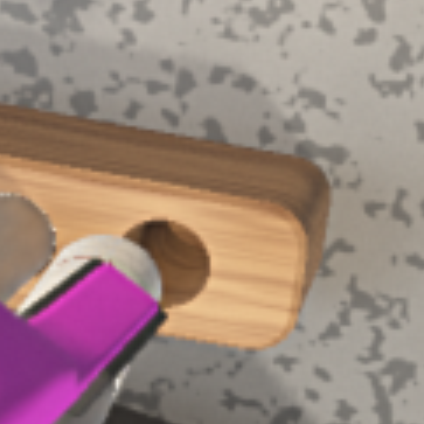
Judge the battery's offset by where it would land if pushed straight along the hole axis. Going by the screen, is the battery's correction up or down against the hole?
The correction is down on the screen.
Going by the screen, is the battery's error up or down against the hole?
The error is up on the screen.
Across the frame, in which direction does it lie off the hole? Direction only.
right
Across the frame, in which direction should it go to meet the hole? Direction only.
left
